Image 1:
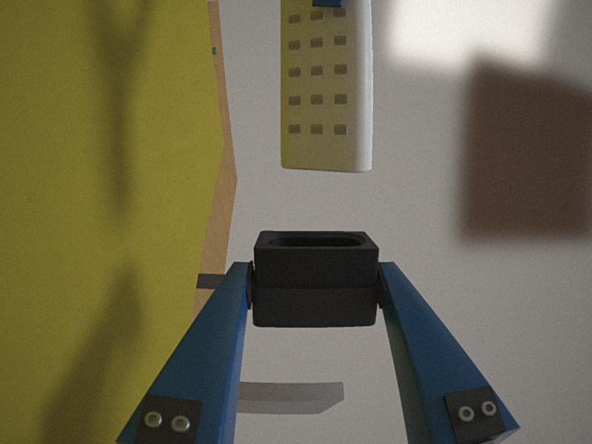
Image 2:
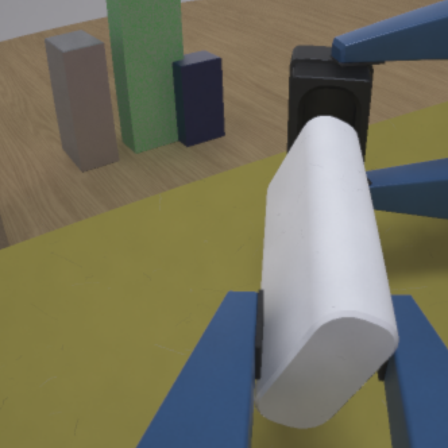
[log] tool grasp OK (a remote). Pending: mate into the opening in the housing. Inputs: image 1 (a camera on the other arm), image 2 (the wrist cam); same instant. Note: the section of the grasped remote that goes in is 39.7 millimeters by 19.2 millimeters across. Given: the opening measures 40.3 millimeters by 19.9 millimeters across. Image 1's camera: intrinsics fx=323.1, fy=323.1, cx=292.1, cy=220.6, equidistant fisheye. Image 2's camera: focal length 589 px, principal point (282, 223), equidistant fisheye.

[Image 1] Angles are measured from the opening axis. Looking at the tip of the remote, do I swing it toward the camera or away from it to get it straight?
Toward
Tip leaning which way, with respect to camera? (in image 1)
Away from the camera.
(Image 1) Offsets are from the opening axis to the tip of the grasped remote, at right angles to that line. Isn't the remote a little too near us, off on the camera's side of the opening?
No
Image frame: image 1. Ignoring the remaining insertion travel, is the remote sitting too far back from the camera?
Yes.
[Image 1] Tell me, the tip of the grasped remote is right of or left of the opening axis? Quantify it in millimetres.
right, 3.7 mm
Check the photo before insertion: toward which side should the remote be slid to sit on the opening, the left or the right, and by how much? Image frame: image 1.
The left, 3.7 mm
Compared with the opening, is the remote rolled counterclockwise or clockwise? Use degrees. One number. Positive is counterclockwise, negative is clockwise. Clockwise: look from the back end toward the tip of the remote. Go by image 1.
-26
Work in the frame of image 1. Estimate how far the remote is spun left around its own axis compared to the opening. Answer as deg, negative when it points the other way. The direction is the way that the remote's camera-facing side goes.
+26
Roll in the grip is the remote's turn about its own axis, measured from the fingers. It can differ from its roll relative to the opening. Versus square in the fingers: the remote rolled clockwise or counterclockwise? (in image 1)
clockwise
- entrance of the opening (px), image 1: (315, 238)
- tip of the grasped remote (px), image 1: (325, 168)
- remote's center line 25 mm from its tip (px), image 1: (325, 111)
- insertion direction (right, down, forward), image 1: [-0.01, 0.98, 0.21]
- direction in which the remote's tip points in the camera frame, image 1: [0.00, 0.96, 0.27]
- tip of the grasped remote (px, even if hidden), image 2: (311, 167)
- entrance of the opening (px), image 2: (327, 139)
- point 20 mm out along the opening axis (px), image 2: (327, 164)
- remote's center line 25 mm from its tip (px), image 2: (314, 208)
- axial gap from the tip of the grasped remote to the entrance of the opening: 29.9 mm
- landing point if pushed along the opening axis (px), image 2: (314, 129)
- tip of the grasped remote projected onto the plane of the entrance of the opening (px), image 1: (323, 235)
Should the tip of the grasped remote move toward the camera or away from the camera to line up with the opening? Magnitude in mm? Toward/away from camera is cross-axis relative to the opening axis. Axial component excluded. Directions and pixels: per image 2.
away, 4.3 mm
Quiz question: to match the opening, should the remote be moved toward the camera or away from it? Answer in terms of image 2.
Away from it
